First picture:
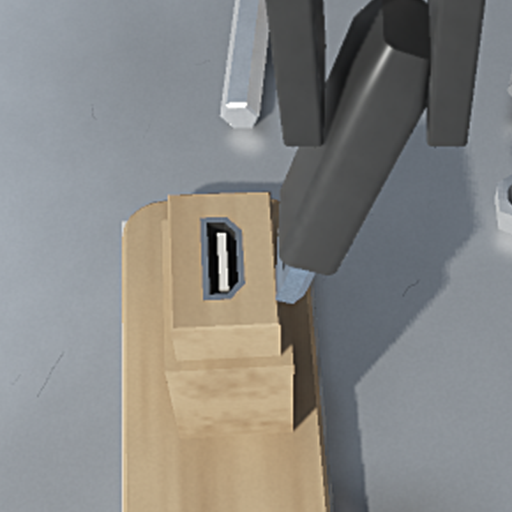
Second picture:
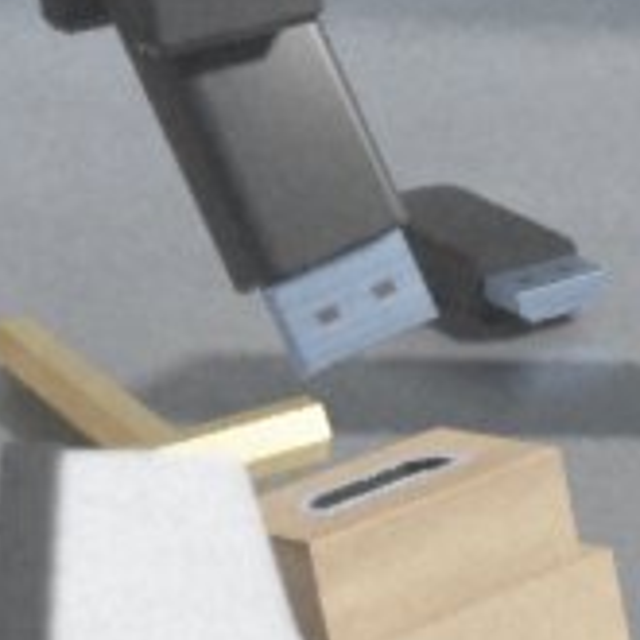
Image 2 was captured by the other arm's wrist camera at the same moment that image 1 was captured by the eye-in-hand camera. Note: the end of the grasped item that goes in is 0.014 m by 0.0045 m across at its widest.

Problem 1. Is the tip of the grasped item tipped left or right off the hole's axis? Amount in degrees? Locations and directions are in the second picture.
right, 13°
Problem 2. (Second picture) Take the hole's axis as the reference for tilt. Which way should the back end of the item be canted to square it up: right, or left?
It should be canted right.
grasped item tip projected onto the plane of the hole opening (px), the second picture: [384, 440]
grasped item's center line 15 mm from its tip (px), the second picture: [297, 198]
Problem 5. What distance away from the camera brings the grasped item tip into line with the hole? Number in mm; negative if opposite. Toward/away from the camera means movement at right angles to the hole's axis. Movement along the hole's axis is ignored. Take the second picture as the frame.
-14
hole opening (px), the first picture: [222, 257]
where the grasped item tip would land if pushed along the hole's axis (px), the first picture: [290, 298]
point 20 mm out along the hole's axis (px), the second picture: [331, 264]
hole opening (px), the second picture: [377, 482]
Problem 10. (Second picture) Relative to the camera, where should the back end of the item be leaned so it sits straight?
Toward the camera
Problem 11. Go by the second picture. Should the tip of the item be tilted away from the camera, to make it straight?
Yes
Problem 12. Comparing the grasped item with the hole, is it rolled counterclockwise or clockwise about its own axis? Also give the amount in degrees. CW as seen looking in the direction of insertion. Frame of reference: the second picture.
clockwise, 6°
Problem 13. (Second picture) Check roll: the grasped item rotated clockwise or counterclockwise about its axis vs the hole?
clockwise
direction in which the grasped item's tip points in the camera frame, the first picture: [-0.36, 0.48, 0.80]
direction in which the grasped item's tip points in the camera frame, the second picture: [0.41, 0.91, 0.00]
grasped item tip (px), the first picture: [290, 268]
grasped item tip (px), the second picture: [365, 349]
